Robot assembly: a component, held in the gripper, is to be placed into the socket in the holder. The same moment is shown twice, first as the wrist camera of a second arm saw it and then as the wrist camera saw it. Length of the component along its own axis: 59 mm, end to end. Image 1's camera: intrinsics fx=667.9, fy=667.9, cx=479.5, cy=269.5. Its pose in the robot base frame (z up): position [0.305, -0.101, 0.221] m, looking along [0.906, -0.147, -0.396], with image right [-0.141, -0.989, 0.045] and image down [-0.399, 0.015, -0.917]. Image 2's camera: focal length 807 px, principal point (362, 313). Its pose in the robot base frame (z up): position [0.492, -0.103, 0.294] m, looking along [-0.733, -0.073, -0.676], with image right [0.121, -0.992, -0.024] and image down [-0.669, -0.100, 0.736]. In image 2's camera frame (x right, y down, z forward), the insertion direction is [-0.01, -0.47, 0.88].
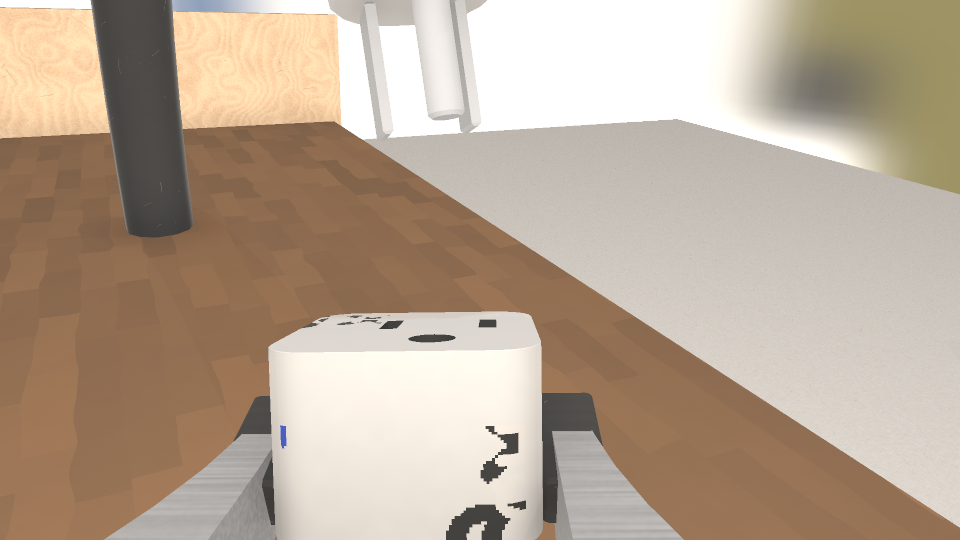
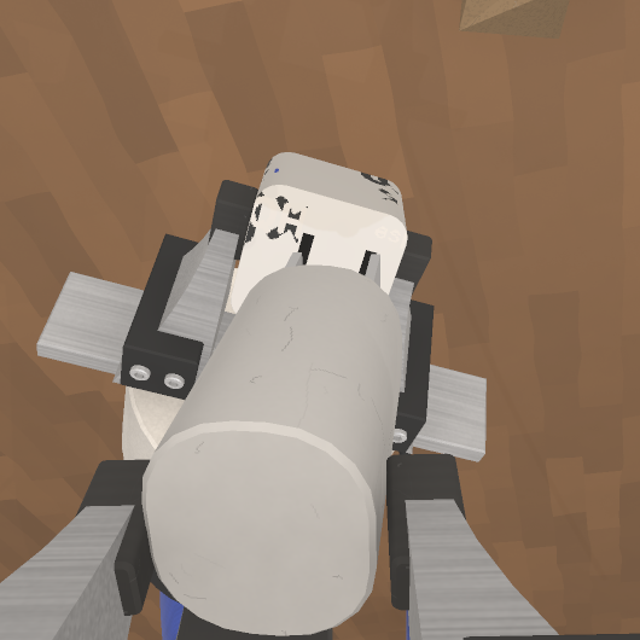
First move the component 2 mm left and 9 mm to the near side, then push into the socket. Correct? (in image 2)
No. That move goes the wrong way. Tilt the component's tail end 7° right and 2° to the far side, pivoting on its leading end. Turn it 18° clockwise, as seen from its tail end. Move the component 2 mm left and 9 mm to the far side. Then slide it straight in.
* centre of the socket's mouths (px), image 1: (436, 330)
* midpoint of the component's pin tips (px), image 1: (436, 126)
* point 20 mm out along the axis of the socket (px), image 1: (432, 168)
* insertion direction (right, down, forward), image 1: [0.02, 1.00, 0.07]
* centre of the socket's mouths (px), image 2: (328, 281)
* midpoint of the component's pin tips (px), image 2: (338, 299)
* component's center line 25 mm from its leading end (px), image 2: (313, 372)
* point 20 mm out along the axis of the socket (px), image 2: (325, 329)
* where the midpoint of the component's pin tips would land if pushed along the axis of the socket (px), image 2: (340, 238)
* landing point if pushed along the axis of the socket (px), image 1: (440, 319)
